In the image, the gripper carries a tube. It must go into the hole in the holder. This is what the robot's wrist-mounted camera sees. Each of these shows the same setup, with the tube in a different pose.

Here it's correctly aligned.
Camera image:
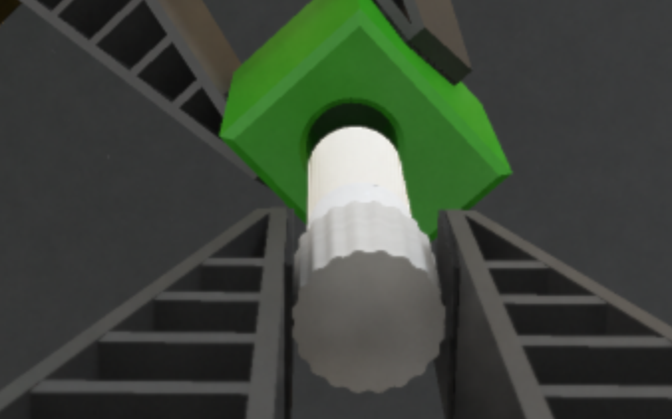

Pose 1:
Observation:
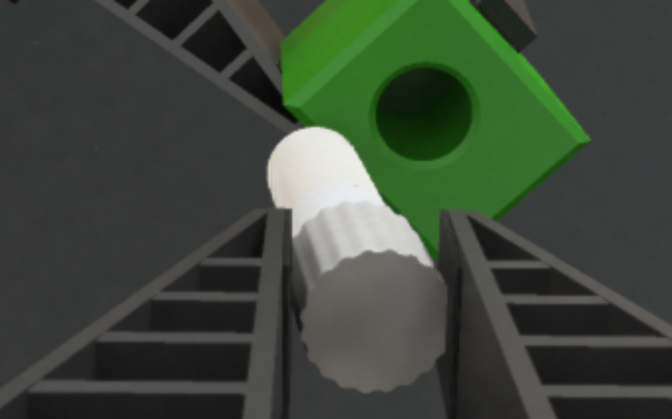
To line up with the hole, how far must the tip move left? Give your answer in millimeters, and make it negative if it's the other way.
-16.1

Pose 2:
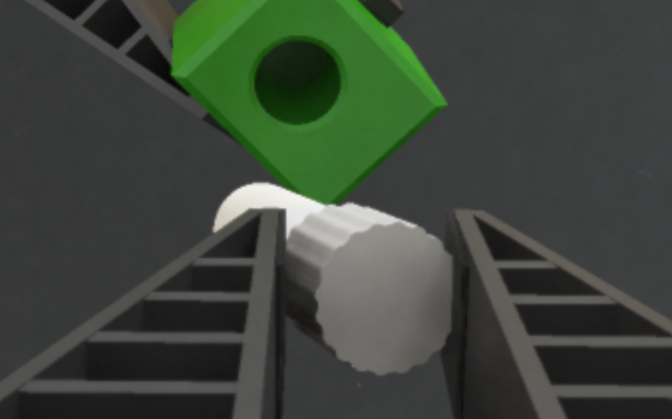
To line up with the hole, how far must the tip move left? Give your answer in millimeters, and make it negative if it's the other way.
-9.6

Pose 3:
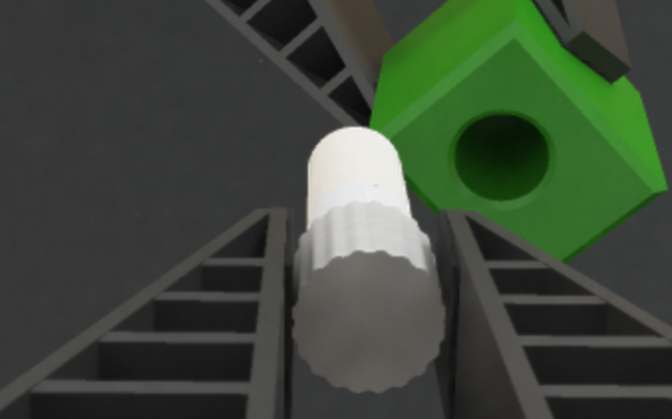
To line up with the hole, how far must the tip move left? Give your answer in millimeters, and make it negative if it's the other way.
-19.5

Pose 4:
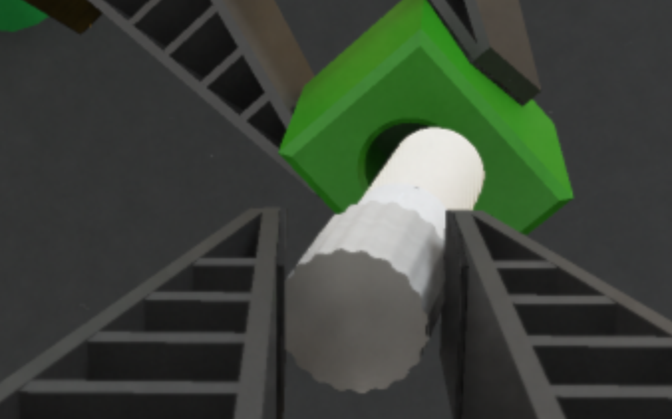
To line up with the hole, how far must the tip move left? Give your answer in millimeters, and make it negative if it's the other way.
3.7

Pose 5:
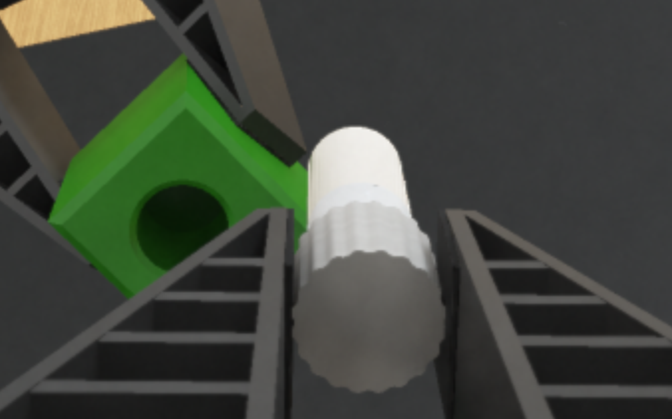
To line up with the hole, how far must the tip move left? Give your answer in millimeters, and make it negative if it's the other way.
23.0
